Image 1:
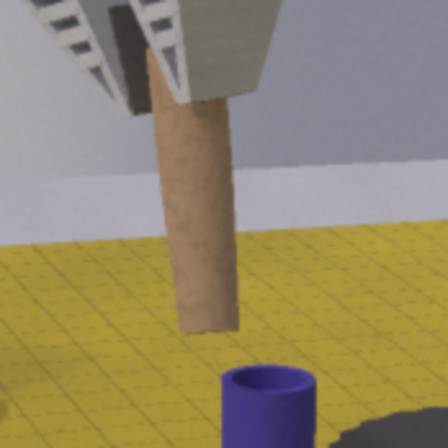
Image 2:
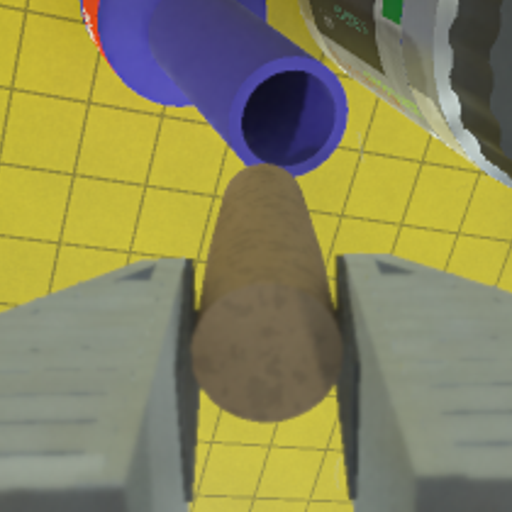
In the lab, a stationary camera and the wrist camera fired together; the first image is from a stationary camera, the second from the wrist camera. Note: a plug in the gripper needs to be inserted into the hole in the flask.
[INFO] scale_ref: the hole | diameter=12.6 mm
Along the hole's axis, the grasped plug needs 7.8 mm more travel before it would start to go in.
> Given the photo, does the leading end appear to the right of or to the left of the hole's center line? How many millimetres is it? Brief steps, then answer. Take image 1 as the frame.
Leading end at (209, 331), hole at (268, 378)
Gap along the axis ≈ 7.8 mm
Pushed straight in, it lands at (210, 376)
Its miss has a component of 57.7 px to the left
Scale that way ≈ 5.99 px/mm
Offset = 57.7 / 5.99 = 9.6 mm
=> 9.6 mm left
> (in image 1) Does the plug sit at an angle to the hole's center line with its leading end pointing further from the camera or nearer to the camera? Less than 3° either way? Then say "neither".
nearer
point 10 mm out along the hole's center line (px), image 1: (268, 321)
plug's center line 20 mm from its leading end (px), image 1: (199, 209)
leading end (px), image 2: (263, 203)
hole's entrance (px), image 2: (289, 119)
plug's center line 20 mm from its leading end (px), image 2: (264, 255)
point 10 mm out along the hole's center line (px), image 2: (316, 144)
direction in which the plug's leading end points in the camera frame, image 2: [0.01, -0.35, 0.94]
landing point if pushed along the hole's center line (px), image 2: (244, 180)
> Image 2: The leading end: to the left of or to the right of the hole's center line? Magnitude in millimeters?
5.9 mm left
